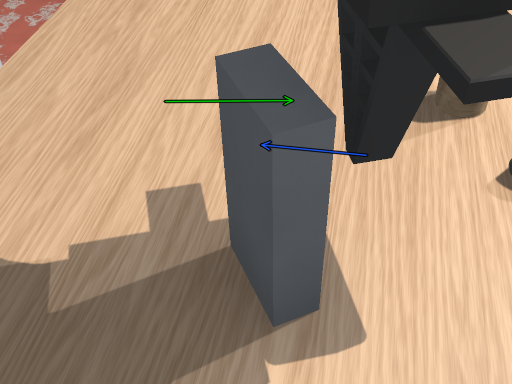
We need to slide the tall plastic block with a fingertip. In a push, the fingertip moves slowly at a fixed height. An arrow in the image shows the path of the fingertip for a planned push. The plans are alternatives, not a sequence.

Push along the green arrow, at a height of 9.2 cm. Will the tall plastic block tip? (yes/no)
yes

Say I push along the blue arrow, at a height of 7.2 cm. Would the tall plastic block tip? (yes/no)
yes
